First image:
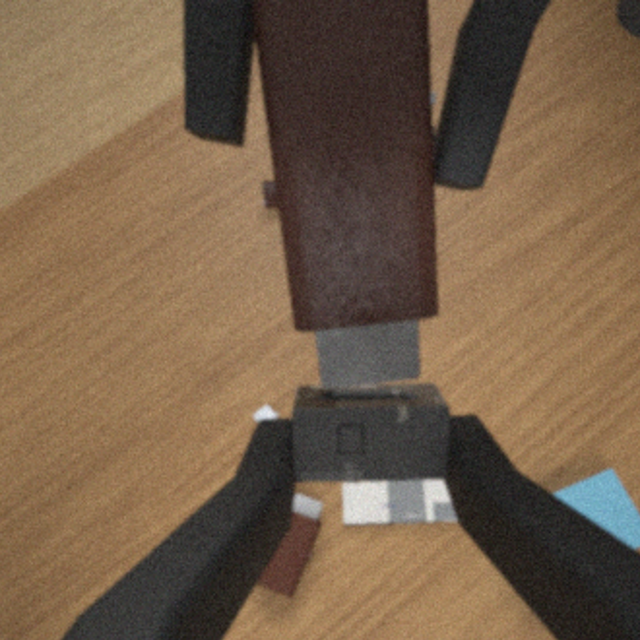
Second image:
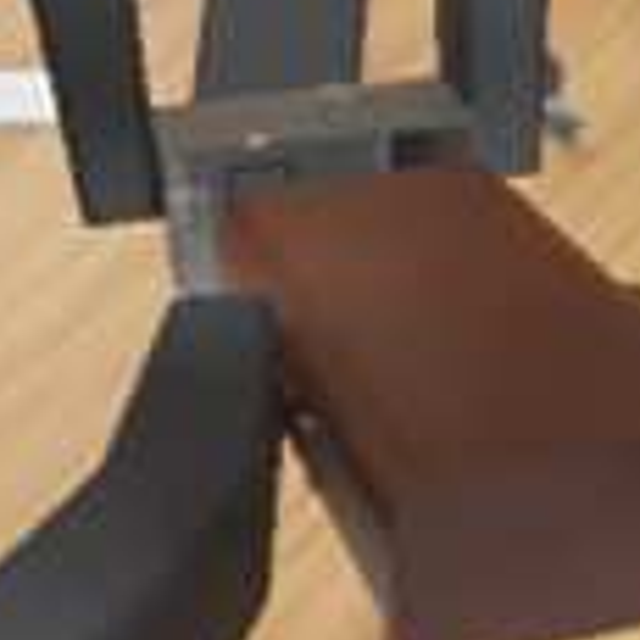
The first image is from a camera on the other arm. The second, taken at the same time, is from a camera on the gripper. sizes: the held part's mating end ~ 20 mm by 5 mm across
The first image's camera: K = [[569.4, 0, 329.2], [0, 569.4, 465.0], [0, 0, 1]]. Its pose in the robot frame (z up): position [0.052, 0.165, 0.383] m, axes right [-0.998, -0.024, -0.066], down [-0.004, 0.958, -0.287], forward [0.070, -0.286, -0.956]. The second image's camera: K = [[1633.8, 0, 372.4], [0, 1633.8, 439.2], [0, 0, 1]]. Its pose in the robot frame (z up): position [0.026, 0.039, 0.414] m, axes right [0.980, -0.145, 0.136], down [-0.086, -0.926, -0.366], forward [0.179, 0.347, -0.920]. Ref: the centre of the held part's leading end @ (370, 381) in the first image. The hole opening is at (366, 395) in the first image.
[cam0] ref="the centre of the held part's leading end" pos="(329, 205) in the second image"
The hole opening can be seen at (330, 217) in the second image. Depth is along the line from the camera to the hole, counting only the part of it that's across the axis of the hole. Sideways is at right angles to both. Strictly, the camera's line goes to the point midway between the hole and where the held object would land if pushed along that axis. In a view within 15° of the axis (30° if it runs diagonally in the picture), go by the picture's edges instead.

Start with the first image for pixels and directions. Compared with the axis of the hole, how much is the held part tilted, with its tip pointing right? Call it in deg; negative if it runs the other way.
5.1
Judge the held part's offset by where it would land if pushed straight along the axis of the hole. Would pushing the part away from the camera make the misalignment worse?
No
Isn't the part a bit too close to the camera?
Yes
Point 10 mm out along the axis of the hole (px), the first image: (367, 347)
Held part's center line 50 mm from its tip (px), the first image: (346, 91)
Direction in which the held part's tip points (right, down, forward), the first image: [0.11, 0.91, 0.40]
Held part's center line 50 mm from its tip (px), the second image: (512, 437)
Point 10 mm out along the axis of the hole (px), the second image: (348, 254)
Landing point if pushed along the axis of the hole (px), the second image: (322, 192)
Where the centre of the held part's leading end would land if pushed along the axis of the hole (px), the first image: (370, 398)
